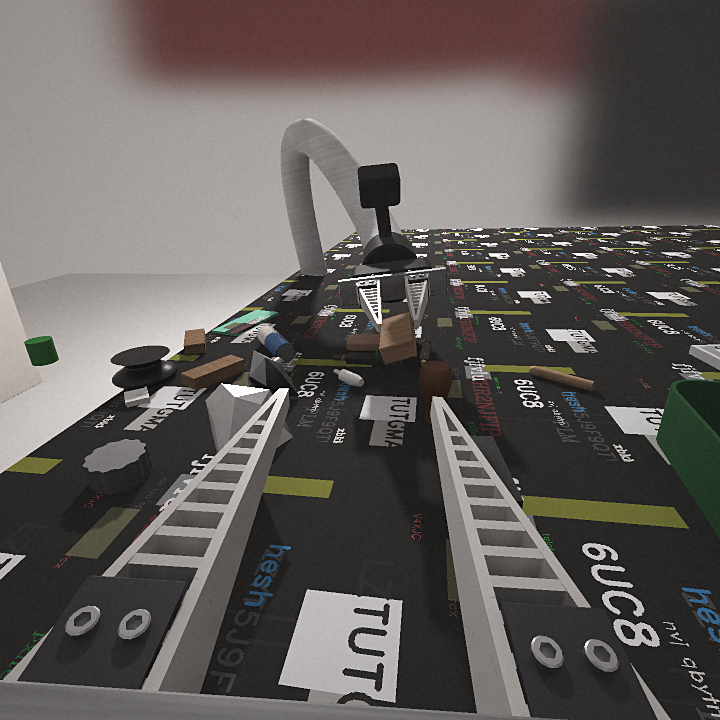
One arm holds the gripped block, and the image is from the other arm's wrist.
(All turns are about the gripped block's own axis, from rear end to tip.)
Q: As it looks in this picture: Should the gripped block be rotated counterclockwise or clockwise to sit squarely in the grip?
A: clockwise
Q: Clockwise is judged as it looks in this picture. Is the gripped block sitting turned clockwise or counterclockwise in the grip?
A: counterclockwise
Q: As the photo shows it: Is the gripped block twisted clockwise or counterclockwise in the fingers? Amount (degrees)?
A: counterclockwise, 12 degrees
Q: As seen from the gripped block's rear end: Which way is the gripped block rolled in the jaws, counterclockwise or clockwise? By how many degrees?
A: clockwise, 12 degrees
